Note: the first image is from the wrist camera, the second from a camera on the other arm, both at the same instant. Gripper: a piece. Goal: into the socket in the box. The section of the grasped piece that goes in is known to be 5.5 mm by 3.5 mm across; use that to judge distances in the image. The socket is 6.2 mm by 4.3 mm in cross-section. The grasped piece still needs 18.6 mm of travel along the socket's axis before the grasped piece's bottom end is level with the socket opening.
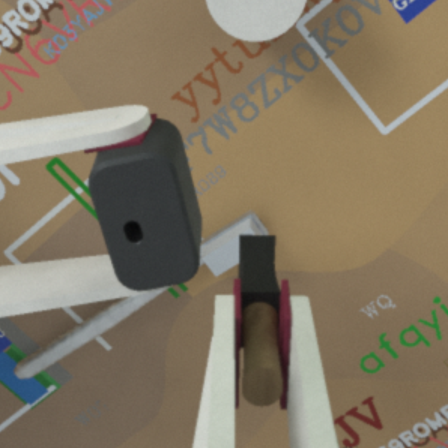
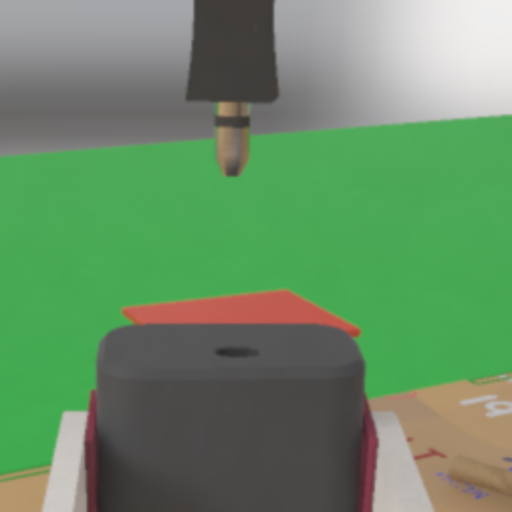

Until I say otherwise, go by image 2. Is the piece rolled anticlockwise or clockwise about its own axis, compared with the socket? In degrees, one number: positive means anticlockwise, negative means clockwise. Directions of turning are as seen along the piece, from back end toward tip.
-13

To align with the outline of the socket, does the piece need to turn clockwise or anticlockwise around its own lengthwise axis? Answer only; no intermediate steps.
Anticlockwise

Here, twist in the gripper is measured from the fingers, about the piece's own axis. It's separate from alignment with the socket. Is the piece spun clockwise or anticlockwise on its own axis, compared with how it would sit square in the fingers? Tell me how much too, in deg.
0°

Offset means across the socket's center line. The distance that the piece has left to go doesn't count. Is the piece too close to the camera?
No.

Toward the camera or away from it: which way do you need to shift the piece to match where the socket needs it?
Toward

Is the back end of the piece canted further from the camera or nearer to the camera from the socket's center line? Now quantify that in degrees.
0°
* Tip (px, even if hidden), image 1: (255, 239)
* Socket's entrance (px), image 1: (133, 232)
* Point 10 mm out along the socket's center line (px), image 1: (129, 249)
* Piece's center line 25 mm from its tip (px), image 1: (257, 288)
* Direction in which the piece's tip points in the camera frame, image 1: [0.02, -0.50, 0.86]
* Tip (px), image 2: (231, 175)
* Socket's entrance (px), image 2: (237, 351)
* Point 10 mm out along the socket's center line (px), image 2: (239, 281)
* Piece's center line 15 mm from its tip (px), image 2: (233, 76)
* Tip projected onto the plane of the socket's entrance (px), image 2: (229, 291)
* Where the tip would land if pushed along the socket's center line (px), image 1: (254, 209)
